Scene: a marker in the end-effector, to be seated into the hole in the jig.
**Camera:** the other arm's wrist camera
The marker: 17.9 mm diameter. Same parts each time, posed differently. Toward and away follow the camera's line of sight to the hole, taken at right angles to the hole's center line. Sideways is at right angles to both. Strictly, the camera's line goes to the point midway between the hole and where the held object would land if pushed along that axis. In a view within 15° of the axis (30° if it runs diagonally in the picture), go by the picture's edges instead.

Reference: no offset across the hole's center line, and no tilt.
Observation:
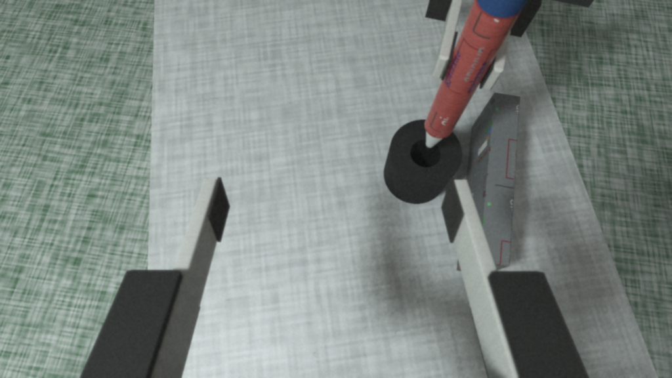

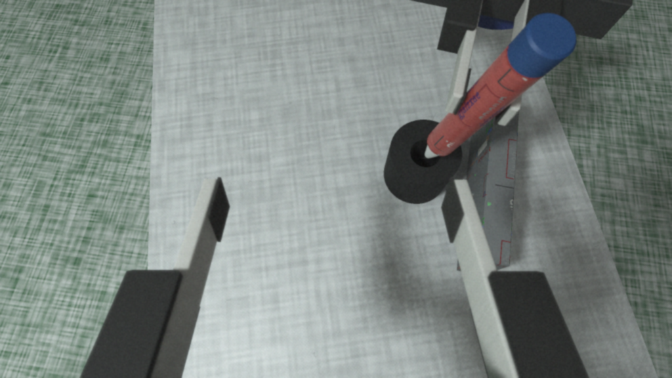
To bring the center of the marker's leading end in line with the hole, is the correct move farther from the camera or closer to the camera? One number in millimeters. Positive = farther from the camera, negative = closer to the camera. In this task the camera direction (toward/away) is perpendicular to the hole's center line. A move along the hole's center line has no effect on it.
5

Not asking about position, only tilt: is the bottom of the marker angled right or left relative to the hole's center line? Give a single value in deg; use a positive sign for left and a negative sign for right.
8

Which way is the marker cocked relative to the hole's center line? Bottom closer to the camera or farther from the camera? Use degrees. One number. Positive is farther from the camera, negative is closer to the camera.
4

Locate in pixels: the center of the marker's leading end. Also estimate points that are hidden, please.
(424, 158)

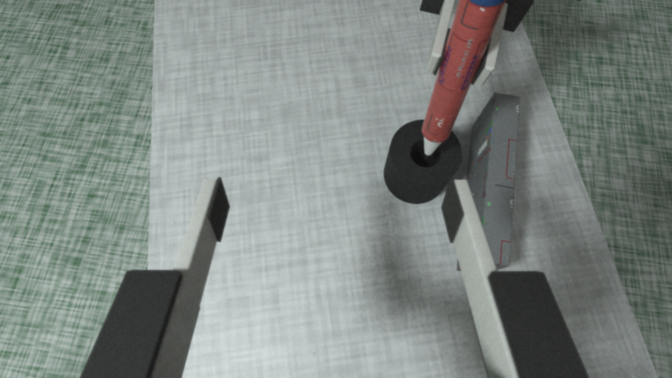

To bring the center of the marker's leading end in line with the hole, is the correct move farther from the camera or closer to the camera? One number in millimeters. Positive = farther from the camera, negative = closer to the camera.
5

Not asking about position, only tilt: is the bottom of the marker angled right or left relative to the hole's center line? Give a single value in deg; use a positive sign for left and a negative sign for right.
-4

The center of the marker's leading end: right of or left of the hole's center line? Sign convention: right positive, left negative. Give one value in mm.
2

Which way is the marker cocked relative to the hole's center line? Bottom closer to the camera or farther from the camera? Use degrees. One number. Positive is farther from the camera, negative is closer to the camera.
-5

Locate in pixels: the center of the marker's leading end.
(426, 158)

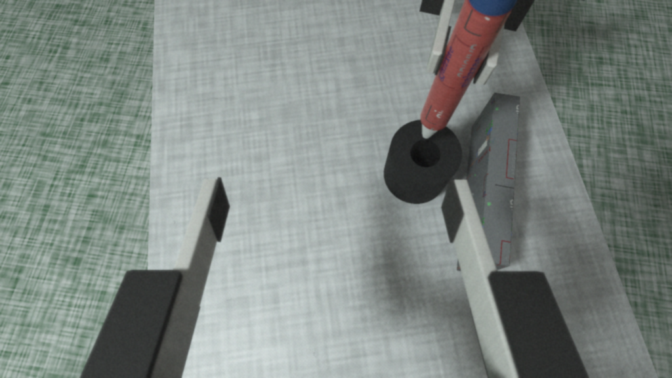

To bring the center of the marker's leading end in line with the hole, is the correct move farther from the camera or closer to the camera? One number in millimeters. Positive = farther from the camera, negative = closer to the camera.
-5

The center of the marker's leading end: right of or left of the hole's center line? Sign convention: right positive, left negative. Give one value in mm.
-5

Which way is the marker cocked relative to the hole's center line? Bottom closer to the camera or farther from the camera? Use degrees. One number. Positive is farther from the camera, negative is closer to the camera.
3

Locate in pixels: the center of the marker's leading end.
(423, 139)

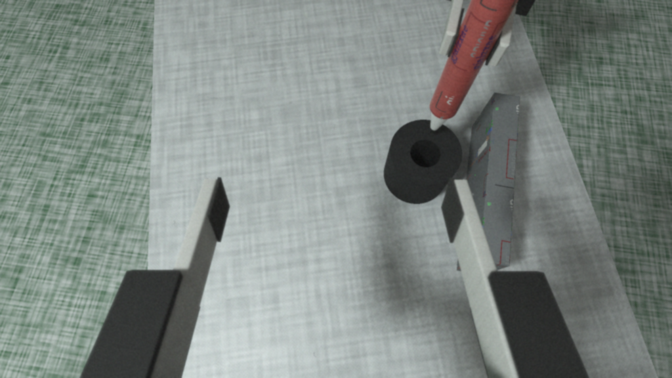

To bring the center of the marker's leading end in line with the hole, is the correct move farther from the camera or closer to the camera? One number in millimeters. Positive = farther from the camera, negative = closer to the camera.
-13

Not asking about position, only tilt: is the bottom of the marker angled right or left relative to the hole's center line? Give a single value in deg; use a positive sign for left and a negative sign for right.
0

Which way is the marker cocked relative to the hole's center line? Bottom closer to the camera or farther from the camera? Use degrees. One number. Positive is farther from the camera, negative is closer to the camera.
0

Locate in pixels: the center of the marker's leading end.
(431, 132)

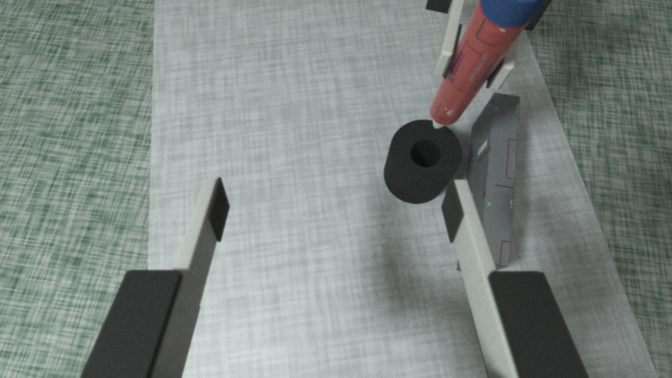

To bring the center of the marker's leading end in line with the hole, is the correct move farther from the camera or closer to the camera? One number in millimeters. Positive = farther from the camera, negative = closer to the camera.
-6

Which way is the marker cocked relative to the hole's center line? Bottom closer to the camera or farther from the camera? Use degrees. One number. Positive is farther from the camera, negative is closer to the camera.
11

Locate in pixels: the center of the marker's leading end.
(435, 128)

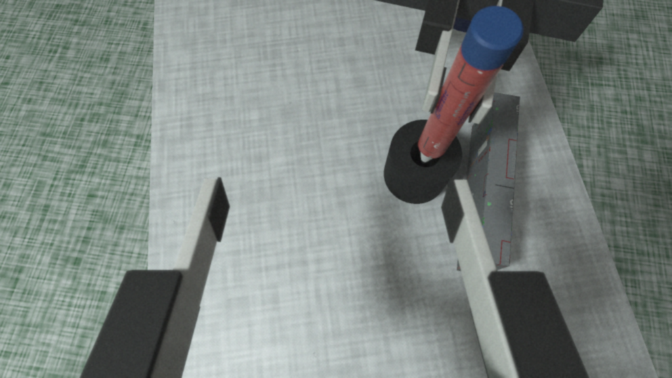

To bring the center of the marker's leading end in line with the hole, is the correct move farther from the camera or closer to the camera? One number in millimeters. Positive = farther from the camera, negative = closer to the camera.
8

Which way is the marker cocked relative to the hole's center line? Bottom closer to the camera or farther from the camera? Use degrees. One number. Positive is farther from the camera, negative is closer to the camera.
5

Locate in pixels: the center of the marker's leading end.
(422, 162)

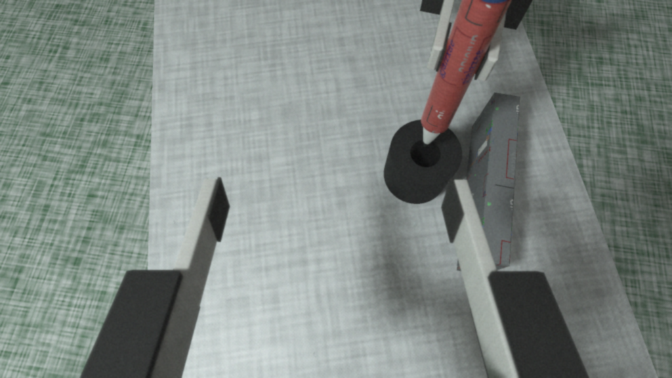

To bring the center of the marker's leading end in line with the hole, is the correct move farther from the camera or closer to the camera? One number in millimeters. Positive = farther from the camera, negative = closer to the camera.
0

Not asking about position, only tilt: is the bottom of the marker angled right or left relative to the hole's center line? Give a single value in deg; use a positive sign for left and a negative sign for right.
-1

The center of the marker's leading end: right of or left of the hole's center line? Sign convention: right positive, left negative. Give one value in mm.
-3

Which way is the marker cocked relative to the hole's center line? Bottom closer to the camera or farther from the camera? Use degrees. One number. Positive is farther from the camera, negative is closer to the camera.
-1

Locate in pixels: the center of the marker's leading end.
(424, 146)
